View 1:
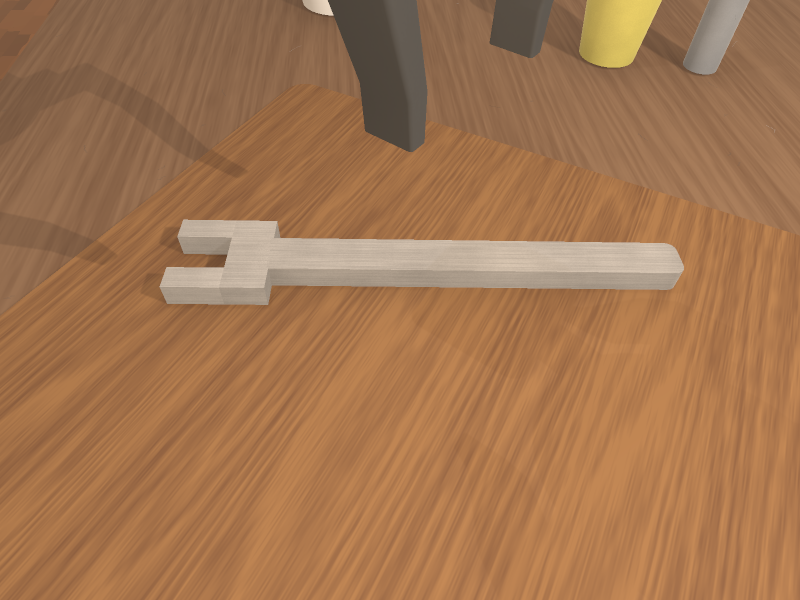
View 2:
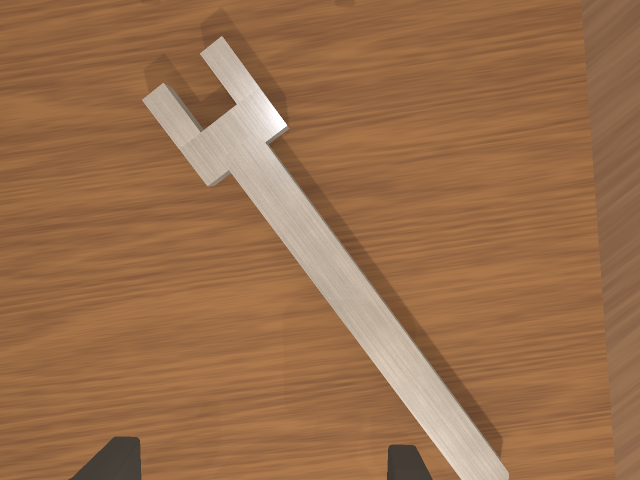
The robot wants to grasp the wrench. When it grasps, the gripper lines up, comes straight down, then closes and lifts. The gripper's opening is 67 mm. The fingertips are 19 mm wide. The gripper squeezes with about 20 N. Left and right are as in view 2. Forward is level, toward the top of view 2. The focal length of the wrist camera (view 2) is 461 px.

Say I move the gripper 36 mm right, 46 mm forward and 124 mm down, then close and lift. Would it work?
No

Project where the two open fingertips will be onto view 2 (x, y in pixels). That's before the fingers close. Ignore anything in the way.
(300, 241) and (428, 244)

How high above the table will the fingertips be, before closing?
7 mm
